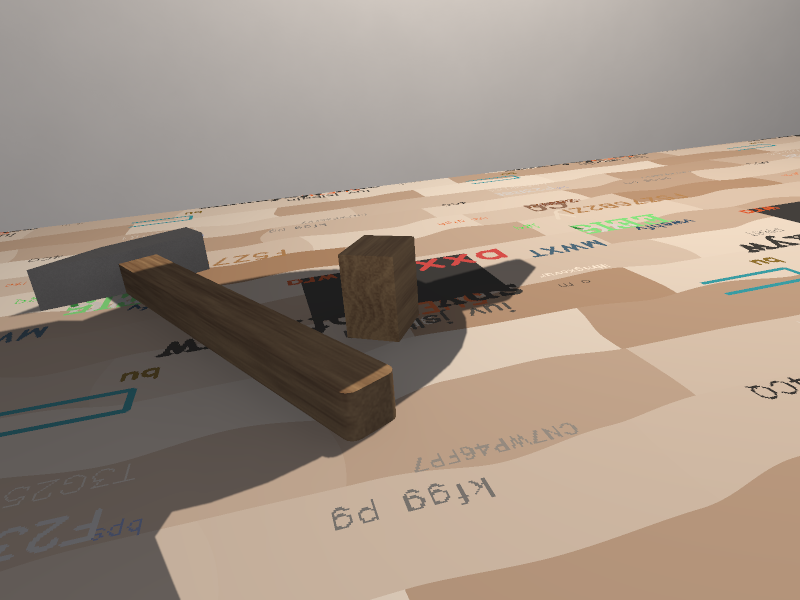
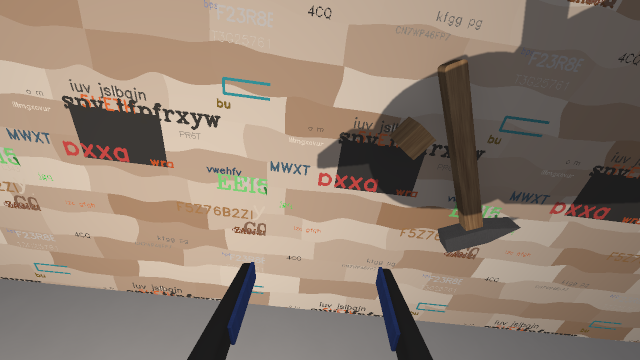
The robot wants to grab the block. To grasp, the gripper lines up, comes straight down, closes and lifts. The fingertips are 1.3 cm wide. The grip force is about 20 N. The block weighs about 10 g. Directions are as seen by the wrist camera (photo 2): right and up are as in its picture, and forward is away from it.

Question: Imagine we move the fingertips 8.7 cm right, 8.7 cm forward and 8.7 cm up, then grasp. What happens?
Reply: It's held firmly, and lifts cleanly.
